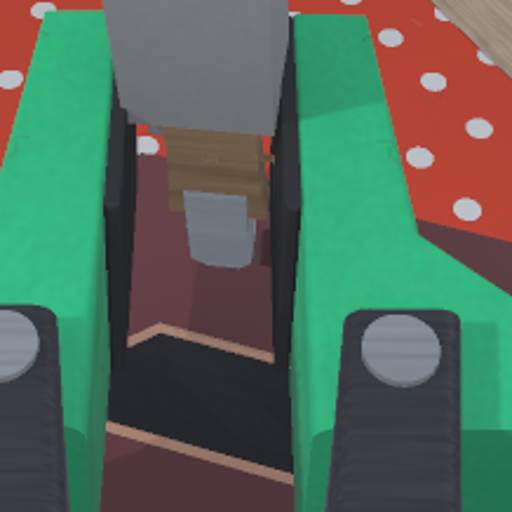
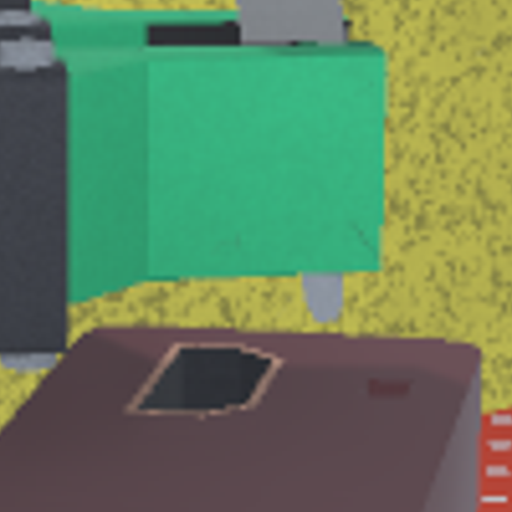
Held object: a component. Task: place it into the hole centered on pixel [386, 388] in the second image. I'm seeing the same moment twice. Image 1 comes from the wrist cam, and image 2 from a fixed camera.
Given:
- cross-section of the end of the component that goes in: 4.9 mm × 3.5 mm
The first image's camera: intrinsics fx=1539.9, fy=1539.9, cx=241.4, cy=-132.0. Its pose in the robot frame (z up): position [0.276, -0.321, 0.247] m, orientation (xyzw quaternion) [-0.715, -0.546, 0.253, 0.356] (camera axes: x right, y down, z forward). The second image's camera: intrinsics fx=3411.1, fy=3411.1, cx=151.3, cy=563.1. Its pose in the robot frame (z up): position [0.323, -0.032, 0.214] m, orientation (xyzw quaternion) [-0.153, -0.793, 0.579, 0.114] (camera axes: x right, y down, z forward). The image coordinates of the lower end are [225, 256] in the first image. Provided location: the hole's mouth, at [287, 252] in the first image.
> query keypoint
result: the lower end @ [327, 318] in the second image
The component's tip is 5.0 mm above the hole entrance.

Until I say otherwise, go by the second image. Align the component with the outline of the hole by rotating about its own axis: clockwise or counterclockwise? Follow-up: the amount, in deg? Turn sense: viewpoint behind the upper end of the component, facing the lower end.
clockwise, 8 degrees

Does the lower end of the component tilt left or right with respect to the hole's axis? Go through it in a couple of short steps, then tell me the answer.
Lower end at [327, 318]
20 mm back along its center line: [300, 92]
If it were straight, that would be at [331, 92]
The difference has a component of 31.2 px left
At about 11.58 px/mm, that's 31.2 / 11.58 = 2.7 mm
Its upper end leans asin(2.7 / 20) = 8° that way, so its lower end points right
So: right

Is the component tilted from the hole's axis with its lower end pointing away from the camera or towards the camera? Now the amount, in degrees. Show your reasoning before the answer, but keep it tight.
If it were straight, the component would be seen about 76° from end-on
It's seen about 79° from end-on
Its upper end leans 79 - 76 = 3° away from the camera, so its lower end points towards the camera
So: towards, 3 degrees

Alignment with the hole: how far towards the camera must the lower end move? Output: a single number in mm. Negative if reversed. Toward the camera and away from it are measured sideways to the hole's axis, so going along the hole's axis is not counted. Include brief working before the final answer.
The second image: lower end at [327, 318], hole at [386, 388]
The first image: lower end at [225, 256], hole at [287, 252]
Let g be the gap along the axis, d the offset away from the second image's camera, and s the offset to the right in the second image
s ≈ -5.3 mm
In the second image it looks 6.0 mm out along the axis: 0.97 g + 0.25 d = 6.0
In the first image it looks -5.1 mm across the axis (right is positive): -1.0 d + 0.09 s = -5.1
Solving: g = 5.0 mm, d = 4.6 mm
So: +4.6

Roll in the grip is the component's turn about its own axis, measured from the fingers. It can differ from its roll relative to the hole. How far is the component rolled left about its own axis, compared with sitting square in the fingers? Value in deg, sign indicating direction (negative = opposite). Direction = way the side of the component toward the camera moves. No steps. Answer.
+8

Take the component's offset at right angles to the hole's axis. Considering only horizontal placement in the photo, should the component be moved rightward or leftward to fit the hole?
It should be moved rightward.

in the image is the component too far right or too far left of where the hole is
too far left
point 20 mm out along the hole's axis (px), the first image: [298, 92]
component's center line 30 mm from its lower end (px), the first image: [203, 29]
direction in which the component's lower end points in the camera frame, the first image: [0.04, 0.70, 0.71]
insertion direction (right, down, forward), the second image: [0.00, 0.95, 0.30]
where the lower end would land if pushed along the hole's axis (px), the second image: [326, 373]
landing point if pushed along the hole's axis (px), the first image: [223, 293]

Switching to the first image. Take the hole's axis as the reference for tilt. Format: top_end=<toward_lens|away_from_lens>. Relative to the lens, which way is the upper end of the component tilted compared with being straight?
top_end=toward_lens
